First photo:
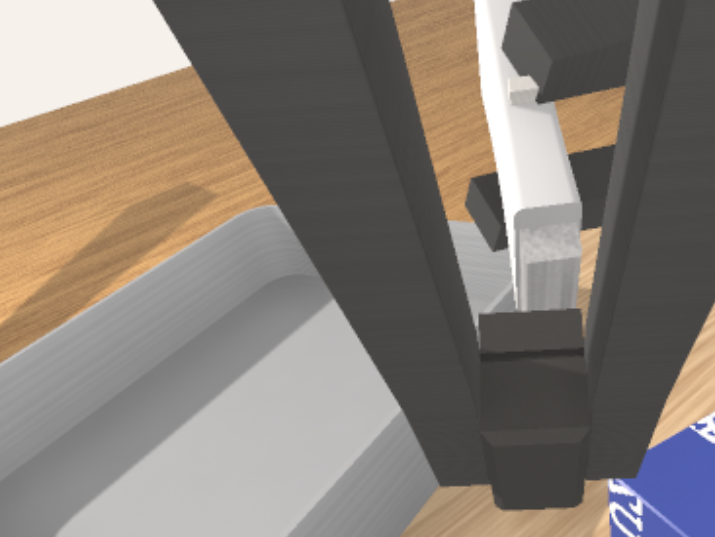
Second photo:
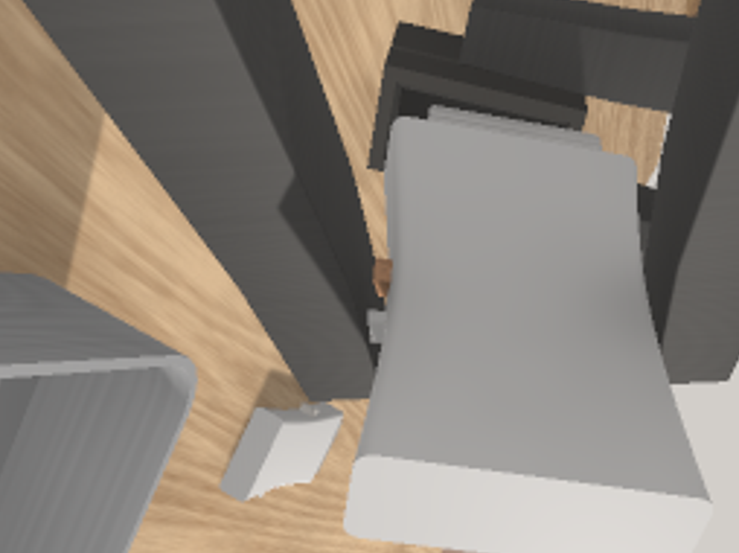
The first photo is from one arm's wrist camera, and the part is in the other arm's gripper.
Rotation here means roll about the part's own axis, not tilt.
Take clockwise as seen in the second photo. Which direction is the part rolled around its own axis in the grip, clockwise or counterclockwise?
Clockwise
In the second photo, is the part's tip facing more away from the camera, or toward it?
Away
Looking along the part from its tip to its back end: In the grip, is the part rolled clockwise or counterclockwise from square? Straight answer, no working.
Counterclockwise
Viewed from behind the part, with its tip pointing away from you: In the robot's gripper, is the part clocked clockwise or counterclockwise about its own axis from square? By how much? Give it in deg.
Clockwise, 15°
